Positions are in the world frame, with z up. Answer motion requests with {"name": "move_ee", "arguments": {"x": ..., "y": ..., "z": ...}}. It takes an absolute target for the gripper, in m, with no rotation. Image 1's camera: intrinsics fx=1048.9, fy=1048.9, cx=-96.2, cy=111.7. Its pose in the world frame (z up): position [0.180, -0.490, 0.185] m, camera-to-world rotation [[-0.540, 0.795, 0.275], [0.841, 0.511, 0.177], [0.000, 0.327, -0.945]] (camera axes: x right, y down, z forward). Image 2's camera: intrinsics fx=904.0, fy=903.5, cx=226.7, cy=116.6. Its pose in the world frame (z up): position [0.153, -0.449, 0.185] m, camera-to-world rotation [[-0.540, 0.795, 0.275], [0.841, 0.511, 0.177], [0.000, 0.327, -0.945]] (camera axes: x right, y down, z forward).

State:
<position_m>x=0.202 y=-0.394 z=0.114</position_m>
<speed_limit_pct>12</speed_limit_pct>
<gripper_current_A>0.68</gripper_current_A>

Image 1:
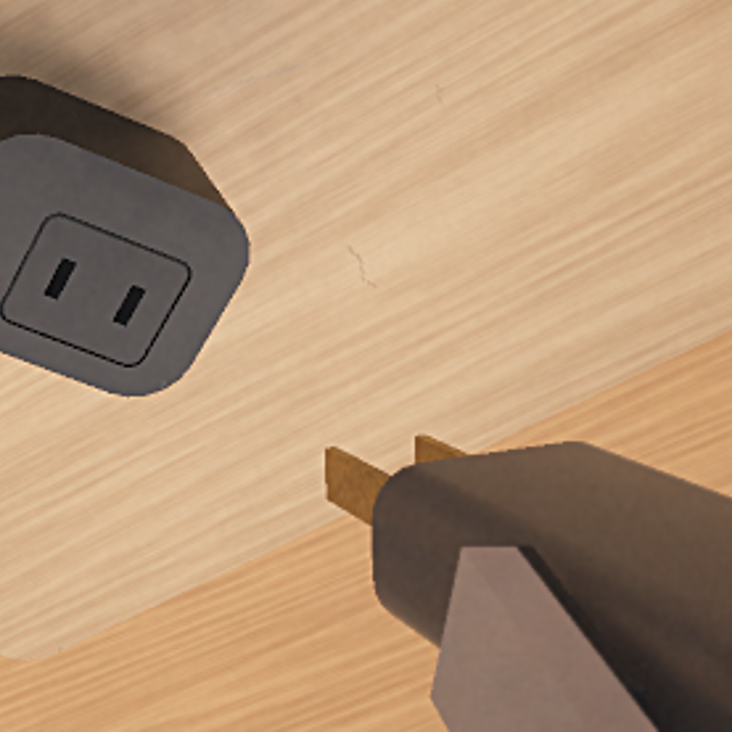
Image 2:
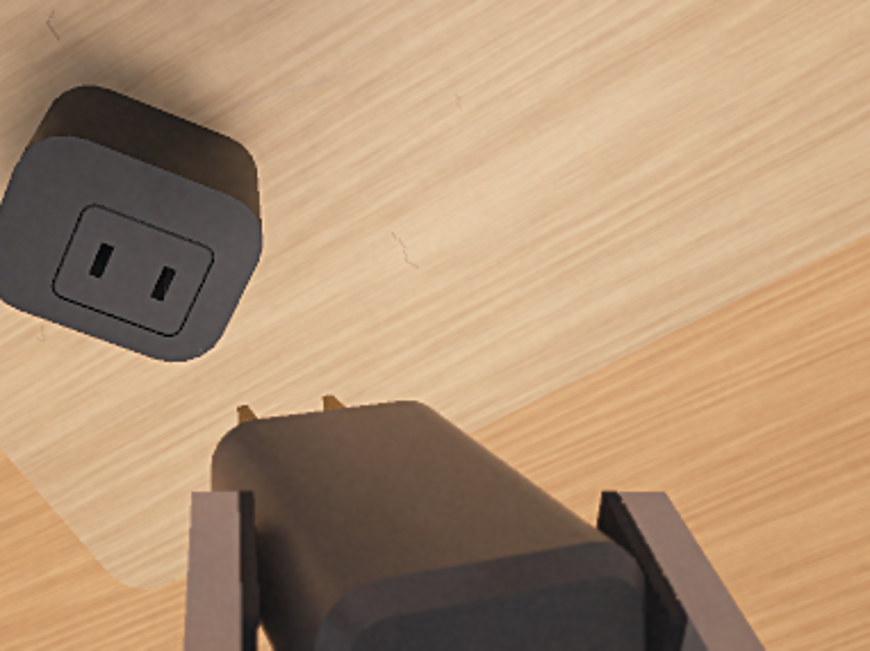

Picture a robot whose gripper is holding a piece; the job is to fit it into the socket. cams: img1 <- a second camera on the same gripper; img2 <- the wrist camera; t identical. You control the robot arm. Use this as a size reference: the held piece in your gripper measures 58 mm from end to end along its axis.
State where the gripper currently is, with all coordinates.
x=0.202 y=-0.394 z=0.114
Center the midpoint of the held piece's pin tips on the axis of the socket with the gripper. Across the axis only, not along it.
{"name": "move_ee", "arguments": {"x": 0.217, "y": -0.416, "z": 0.114}}
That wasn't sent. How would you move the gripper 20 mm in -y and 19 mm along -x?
{"name": "move_ee", "arguments": {"x": 0.183, "y": -0.414, "z": 0.114}}
